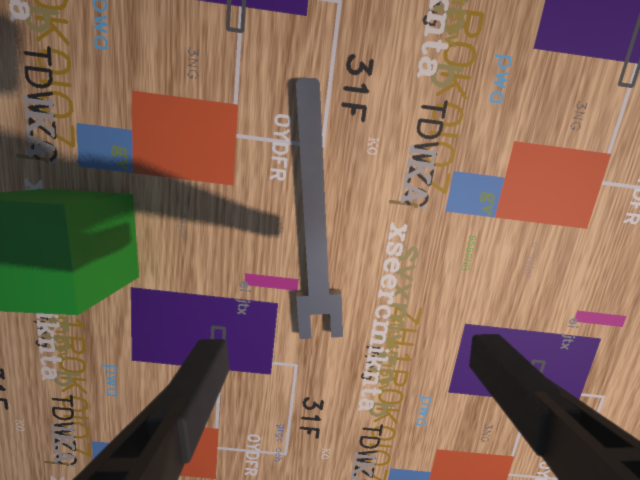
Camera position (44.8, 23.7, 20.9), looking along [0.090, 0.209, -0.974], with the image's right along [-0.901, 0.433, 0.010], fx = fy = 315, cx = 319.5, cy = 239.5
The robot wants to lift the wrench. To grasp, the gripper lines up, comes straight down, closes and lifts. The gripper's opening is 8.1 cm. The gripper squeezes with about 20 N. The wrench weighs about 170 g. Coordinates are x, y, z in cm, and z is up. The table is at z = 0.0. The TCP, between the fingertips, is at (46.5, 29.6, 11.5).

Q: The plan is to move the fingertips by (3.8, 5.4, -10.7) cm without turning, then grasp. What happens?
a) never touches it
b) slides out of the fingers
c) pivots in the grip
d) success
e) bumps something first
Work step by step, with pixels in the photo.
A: Open fingertips: (260, 349) and (373, 347)
Their height above the table: 0.8 cm
Way in: clear.
Between the pads: nothing. They close 0.3 cm to the side of it.
Answer: a
